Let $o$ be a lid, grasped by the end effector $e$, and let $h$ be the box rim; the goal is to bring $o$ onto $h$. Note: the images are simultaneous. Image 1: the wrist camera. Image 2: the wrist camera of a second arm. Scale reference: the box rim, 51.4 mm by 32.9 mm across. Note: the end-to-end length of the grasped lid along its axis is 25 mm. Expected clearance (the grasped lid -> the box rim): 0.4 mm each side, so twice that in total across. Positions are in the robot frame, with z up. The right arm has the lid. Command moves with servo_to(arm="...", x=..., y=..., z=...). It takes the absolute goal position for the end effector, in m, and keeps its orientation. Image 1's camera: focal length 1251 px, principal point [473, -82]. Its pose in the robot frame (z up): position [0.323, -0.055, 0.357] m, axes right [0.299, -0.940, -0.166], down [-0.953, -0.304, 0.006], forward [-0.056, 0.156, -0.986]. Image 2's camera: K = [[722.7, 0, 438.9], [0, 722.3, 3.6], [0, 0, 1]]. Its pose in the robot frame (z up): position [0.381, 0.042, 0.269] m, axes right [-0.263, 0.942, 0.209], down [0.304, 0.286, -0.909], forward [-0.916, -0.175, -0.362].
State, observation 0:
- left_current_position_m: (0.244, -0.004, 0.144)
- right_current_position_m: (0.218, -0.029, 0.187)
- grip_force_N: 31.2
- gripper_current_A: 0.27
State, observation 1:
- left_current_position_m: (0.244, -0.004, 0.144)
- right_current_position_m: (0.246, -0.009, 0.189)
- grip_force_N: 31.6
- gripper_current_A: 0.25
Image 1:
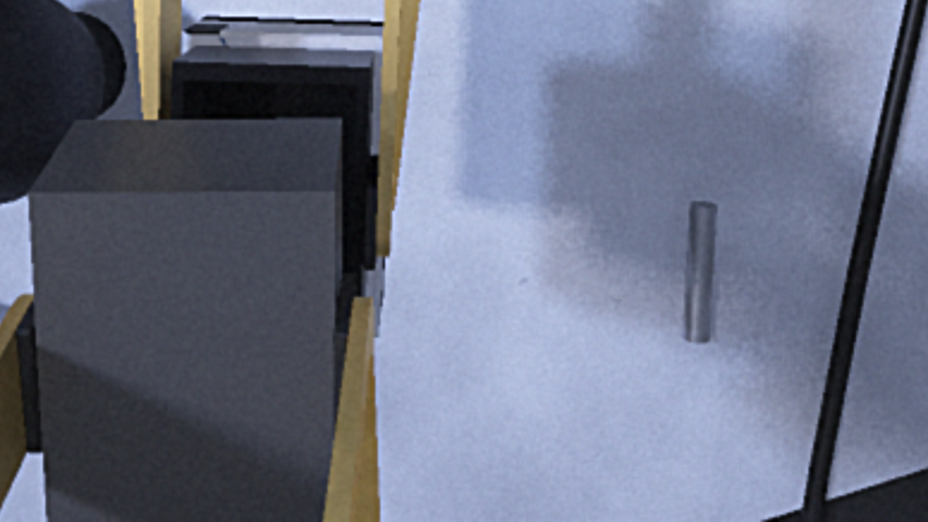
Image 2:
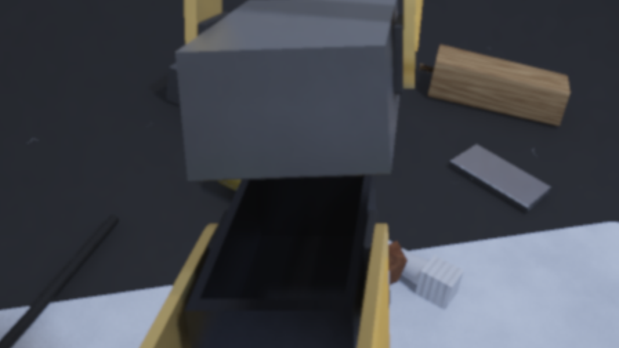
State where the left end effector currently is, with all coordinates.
(0.244, -0.004, 0.144)

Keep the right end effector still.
servo_to(arm="right", x=0.246, y=-0.009, z=0.189)

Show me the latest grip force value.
31.6 N
